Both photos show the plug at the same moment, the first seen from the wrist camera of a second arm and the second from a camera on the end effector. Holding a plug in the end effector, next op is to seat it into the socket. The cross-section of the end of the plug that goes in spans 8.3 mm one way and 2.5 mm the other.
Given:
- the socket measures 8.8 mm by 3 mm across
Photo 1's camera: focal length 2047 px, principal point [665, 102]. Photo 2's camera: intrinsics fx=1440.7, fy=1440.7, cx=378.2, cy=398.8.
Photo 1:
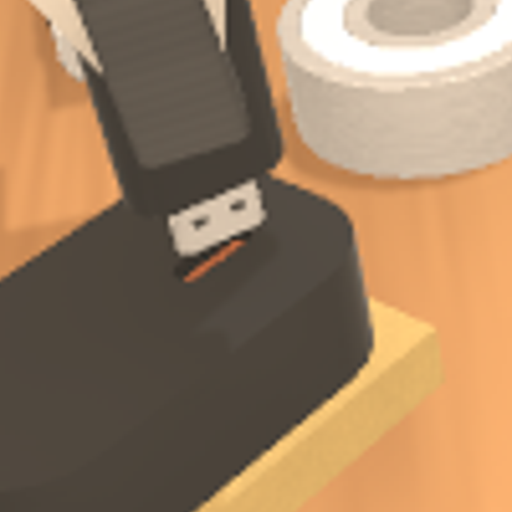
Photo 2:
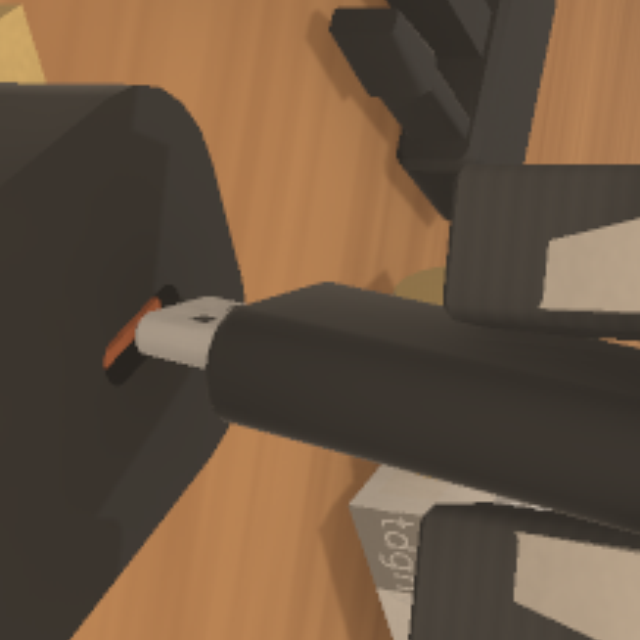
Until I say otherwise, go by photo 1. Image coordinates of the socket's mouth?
[212, 252]
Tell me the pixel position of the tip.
[221, 232]
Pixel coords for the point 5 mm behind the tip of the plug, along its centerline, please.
[209, 192]
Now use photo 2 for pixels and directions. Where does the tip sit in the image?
[174, 323]
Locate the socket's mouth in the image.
[144, 333]
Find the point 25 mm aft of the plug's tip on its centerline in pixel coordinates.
[560, 416]
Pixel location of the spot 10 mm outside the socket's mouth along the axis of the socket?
[291, 348]
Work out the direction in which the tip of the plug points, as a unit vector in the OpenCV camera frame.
[-0.88, -0.22, 0.42]
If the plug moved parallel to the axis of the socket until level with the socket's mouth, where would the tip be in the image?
[155, 321]
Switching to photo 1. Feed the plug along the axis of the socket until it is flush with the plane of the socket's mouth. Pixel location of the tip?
[223, 244]
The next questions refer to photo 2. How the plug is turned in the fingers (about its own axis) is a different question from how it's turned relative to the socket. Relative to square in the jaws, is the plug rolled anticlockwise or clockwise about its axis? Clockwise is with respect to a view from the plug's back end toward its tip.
Anticlockwise
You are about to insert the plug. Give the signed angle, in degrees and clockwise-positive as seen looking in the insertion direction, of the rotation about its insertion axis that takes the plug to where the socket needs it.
-22°
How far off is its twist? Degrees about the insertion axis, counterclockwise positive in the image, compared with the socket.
-22
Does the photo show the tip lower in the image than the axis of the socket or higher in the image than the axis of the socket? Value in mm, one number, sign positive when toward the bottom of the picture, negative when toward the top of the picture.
-0.8
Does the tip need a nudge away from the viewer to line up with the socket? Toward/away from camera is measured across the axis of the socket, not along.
No
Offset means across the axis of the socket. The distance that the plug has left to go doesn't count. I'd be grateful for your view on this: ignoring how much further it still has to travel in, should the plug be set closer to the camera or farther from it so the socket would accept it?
closer
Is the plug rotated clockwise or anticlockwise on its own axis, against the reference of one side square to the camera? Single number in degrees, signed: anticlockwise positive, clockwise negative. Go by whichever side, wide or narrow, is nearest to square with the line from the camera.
18
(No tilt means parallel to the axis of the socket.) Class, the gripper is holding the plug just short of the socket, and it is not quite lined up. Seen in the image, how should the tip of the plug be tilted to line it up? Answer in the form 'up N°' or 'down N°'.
down 7°
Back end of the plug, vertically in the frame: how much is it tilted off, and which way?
7°, down
